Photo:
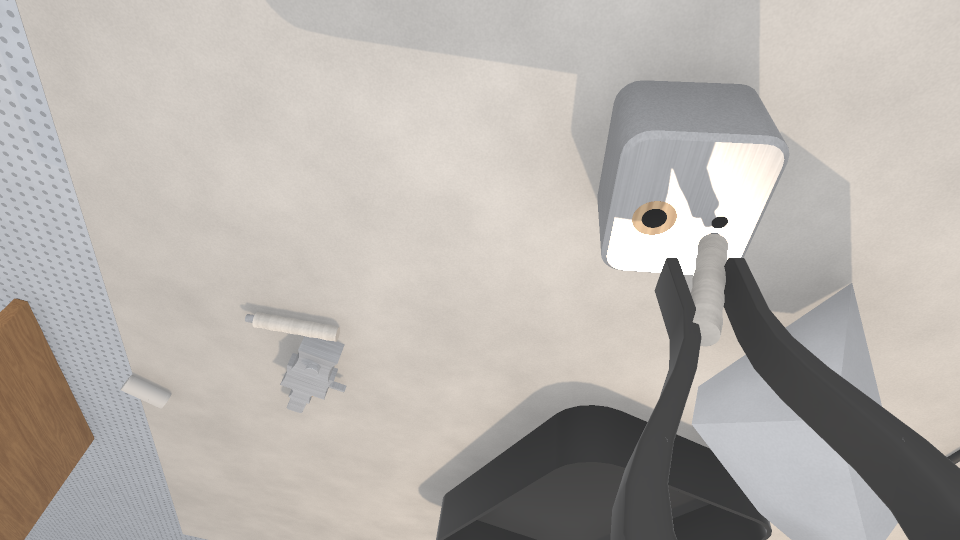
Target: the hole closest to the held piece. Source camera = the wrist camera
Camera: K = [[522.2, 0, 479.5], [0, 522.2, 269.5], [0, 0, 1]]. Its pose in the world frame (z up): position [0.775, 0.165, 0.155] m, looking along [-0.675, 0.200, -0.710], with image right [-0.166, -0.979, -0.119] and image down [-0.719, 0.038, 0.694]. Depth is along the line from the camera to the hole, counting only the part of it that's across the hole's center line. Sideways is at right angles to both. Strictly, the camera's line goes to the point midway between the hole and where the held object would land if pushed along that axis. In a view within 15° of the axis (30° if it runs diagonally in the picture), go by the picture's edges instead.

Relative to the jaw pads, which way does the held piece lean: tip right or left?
right
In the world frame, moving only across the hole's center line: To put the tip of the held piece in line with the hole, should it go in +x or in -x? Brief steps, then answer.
Move right ≈ 2.7 mm, along [0.33, -0.94, 0.00]
Move away from the camera ≈ -2.4 mm, along [-0.94, -0.33, 0.00]
x: 2.7 × 0.33 + -2.4 × -0.94 = 3.1 mm
=> +x
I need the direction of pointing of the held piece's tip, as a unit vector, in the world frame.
[-0.21, -0.25, -0.94]
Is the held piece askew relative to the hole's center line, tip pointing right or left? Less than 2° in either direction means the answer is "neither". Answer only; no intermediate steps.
right
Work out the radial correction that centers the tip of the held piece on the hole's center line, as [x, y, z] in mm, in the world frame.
[3.2, -1.7, 0.0]
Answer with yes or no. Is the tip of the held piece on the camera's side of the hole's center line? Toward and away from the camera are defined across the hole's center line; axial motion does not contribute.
no
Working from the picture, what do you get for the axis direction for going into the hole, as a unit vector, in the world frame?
[0.00, 0.00, -1.00]
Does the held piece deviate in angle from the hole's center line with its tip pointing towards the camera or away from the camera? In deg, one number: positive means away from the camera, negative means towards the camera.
17
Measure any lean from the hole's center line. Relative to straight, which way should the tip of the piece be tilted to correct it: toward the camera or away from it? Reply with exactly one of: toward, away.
toward
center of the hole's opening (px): (719, 222)
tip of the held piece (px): (714, 238)
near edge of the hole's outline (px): (718, 217)
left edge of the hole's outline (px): (711, 224)
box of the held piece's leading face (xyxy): [706, 232, 721, 244]
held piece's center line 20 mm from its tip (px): (709, 274)
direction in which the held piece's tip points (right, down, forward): [0.40, -0.52, 0.76]
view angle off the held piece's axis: 28°
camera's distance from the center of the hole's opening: 16.5 cm
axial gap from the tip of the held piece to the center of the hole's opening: 3.1 mm
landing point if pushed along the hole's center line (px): (711, 231)
